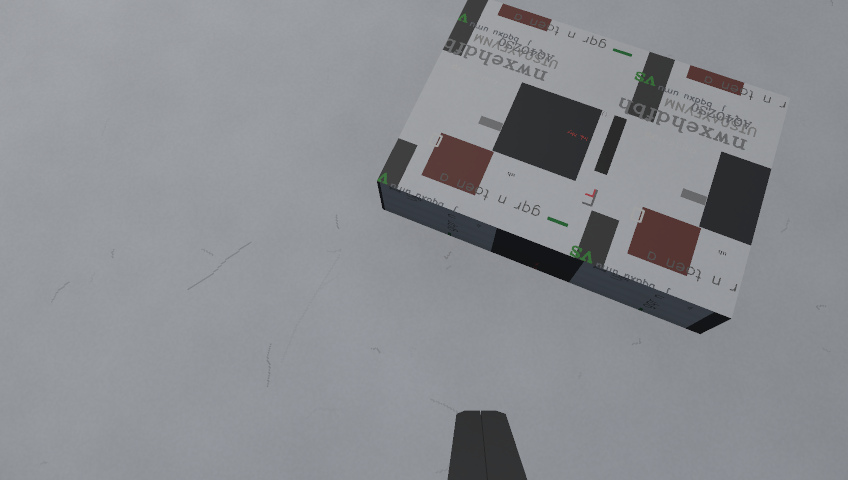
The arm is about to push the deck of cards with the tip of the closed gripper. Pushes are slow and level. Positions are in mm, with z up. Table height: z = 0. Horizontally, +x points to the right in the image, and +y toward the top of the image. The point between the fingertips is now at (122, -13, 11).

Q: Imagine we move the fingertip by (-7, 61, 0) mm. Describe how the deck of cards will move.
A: It slides, and turns clockwise by about 15° (seen from above).

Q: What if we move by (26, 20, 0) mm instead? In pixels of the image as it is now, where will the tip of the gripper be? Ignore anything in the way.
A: (591, 329)

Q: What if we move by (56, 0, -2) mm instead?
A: (731, 420)
